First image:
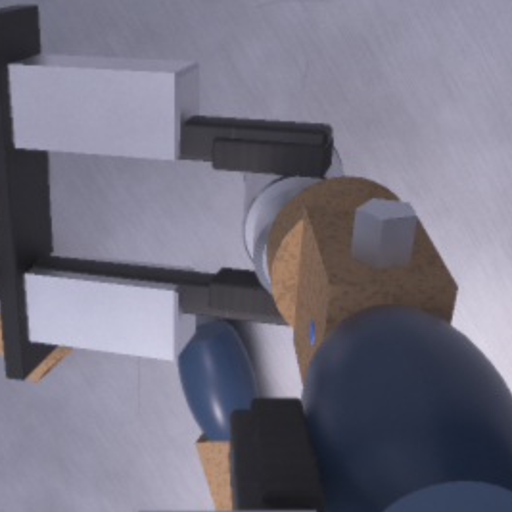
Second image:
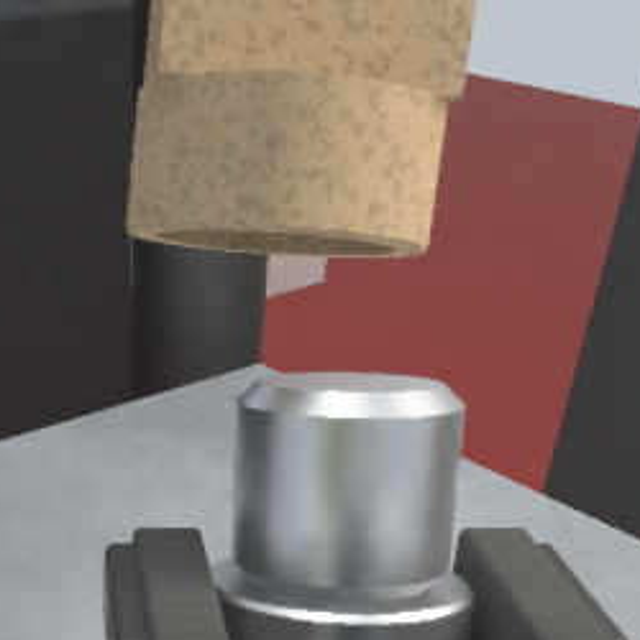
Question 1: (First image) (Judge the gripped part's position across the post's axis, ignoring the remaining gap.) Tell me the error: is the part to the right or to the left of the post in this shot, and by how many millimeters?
To the right, 8 millimeters

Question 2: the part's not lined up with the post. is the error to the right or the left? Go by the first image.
to the right

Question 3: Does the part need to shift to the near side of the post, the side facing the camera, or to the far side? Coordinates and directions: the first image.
far

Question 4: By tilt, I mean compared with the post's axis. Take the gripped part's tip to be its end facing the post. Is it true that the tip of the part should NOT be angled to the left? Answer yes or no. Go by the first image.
yes

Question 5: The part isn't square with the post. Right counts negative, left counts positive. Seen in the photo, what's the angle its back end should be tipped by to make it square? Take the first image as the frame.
3°

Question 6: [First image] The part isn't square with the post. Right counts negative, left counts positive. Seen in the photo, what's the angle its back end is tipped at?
-3°

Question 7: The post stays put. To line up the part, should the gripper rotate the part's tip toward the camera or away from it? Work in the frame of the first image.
Rotate the tip 5° away from the camera.

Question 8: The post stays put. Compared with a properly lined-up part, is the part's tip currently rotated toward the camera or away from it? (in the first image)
The tip is rotated 5° toward the camera.
